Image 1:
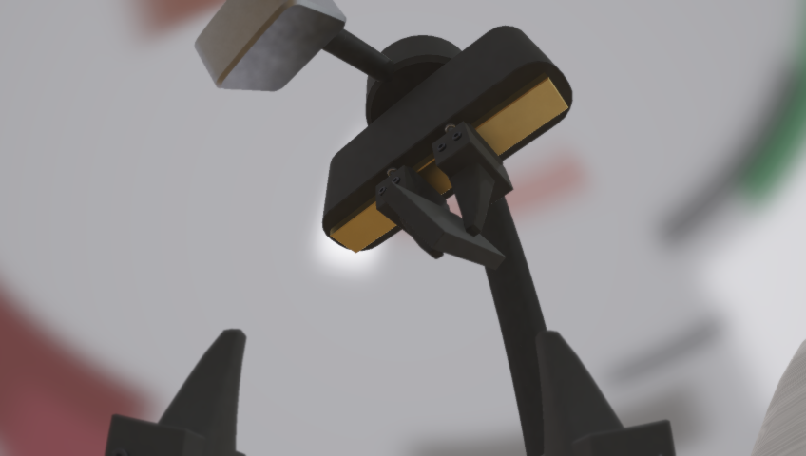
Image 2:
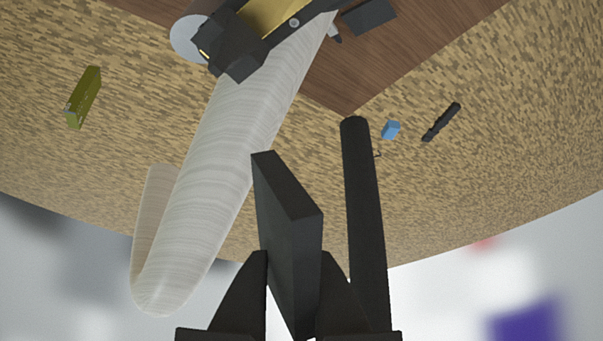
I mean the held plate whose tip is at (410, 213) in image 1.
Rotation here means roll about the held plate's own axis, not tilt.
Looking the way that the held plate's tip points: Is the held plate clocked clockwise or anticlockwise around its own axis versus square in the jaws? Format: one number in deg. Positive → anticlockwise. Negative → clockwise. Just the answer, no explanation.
-23
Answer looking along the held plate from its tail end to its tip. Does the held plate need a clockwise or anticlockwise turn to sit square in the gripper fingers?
Anticlockwise
